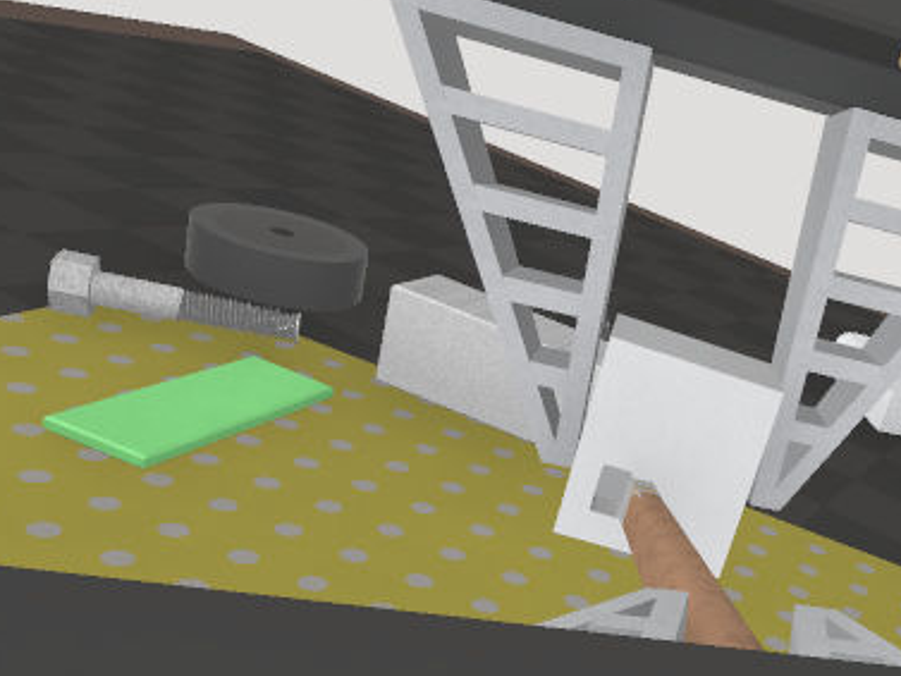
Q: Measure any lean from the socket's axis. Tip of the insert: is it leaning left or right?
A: Left.
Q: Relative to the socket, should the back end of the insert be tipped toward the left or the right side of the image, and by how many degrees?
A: Toward the left side, 14 degrees
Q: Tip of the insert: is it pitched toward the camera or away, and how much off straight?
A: Toward, 2°
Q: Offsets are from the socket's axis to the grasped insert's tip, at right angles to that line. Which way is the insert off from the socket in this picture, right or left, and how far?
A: Right, 2.9 mm
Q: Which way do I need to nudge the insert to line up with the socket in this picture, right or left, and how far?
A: Left, 2.9 mm
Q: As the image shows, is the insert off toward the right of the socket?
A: Yes
